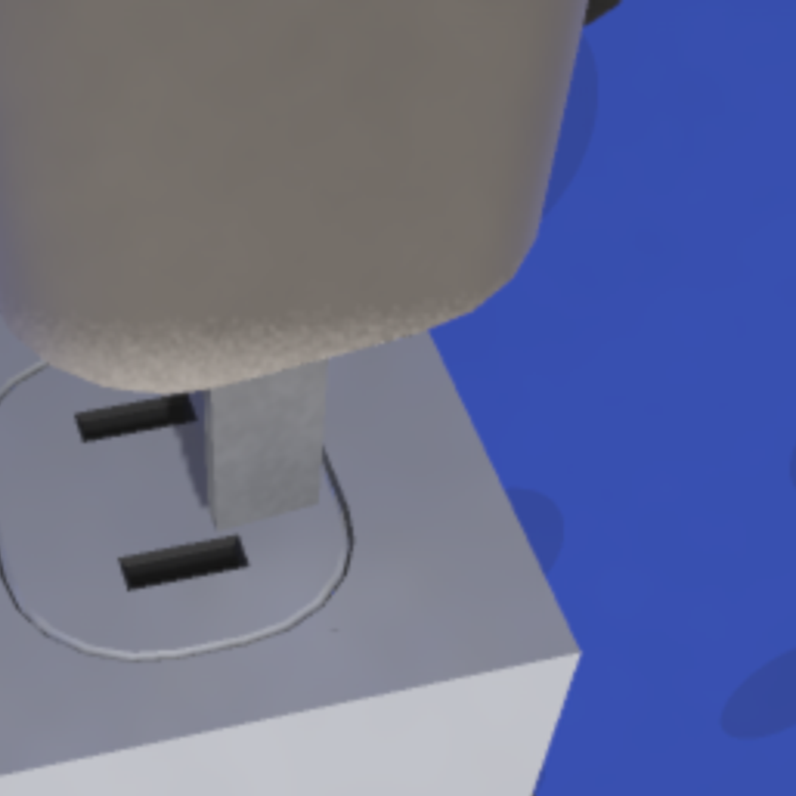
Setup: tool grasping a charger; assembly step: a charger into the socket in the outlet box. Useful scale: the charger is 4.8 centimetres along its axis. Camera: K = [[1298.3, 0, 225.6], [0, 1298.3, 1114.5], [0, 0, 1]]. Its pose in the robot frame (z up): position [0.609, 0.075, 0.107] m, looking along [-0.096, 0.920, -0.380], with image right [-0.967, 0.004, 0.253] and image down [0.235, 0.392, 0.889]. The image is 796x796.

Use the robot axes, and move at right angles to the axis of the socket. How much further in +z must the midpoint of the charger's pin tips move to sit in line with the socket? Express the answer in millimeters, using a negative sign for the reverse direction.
0
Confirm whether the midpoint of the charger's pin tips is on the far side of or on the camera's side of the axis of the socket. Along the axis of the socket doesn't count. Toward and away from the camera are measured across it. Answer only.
far side
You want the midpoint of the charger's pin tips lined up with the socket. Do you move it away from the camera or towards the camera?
towards
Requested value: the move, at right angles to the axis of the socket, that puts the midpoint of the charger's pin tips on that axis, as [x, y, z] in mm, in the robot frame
[4.7, 0.0, 0.3]
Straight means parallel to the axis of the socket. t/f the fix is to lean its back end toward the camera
false
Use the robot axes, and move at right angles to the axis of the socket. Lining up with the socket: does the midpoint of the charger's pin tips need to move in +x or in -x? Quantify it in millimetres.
5 mm +x
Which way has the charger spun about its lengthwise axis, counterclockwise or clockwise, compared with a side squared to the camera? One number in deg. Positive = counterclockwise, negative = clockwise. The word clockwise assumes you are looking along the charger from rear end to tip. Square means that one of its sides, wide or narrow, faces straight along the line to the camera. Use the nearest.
17
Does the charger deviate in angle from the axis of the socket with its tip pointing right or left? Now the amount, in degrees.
1 degree right
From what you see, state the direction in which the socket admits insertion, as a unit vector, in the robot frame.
[0.00, 1.00, 0.00]
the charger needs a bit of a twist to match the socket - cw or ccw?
cw
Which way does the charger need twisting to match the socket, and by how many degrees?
Clockwise, 3°
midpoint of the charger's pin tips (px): (231, 431)
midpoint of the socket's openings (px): (159, 487)
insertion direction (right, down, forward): [0.00, 0.39, 0.92]
